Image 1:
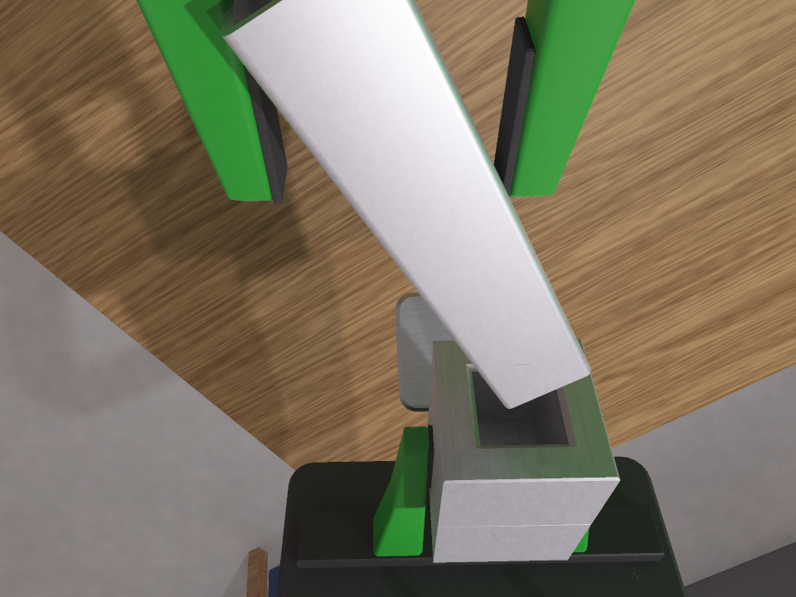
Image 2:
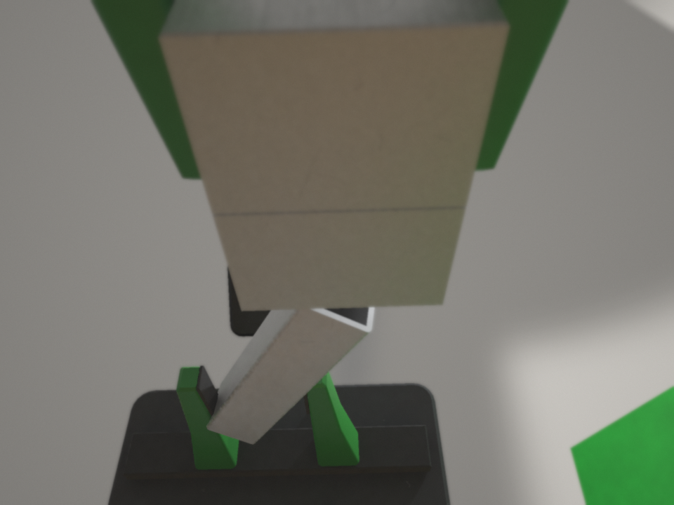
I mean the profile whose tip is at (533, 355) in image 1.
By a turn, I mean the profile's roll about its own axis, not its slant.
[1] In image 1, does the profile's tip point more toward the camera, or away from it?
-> away
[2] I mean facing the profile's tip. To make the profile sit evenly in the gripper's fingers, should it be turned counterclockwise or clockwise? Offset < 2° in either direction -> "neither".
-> counterclockwise
